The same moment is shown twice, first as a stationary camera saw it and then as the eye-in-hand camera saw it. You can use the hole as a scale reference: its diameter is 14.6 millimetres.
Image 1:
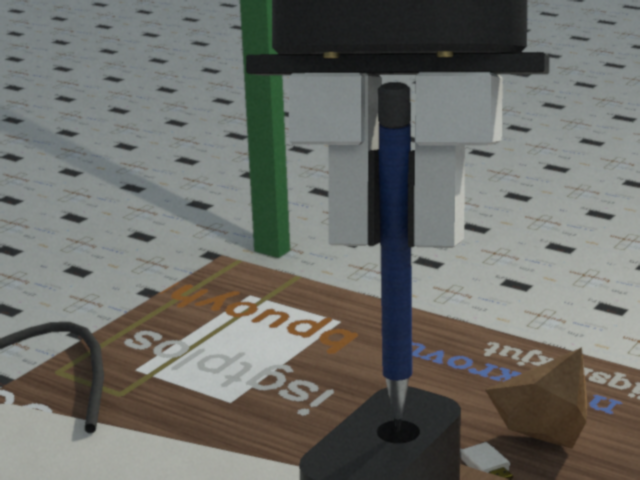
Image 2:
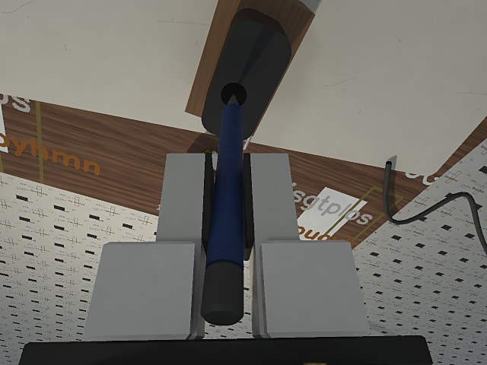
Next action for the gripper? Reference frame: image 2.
It's lined up and straight, so push it straight in.
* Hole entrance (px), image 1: (398, 431)
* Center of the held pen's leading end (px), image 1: (398, 431)
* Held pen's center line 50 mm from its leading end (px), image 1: (396, 297)
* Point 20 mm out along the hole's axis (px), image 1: (397, 380)
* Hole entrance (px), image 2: (233, 95)
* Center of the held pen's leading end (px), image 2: (233, 94)
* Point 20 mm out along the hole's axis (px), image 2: (232, 112)
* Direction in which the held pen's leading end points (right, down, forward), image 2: [0.02, -0.66, 0.75]
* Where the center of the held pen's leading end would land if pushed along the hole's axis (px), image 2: (233, 93)
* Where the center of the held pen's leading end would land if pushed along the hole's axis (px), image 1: (398, 433)
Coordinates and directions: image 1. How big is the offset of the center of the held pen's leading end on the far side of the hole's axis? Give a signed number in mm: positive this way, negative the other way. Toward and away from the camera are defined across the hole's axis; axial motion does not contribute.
-1.3
